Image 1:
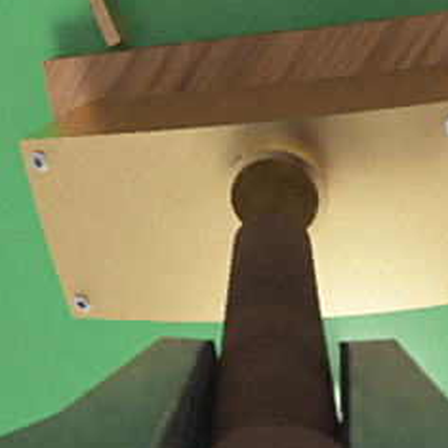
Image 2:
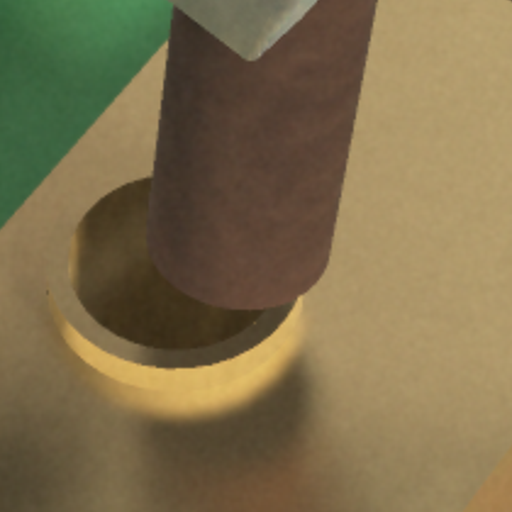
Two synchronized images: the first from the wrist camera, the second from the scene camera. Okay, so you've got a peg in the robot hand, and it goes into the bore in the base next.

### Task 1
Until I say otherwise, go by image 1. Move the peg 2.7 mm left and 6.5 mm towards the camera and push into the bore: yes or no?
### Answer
No. Swing the peg's tail end 8° left and 3° away from the camera, pivoting on its leading end. Then make that move, and push it straight in.
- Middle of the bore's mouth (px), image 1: (274, 200)
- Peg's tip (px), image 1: (272, 247)
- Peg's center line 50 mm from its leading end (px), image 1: (275, 410)
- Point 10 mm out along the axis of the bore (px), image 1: (267, 219)
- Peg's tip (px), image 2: (238, 239)
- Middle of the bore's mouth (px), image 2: (175, 260)
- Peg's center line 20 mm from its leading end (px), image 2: (262, 83)
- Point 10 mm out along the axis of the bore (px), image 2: (176, 197)
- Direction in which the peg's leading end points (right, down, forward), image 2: [-0.09, 0.63, 0.77]
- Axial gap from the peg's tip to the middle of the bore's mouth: 9.2 mm
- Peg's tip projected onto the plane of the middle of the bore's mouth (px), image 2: (236, 297)
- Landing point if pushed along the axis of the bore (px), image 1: (278, 227)
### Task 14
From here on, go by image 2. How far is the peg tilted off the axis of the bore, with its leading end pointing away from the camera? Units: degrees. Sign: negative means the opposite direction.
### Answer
-7
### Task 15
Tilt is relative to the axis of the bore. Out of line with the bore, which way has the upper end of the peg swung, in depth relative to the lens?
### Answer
Away from the lens
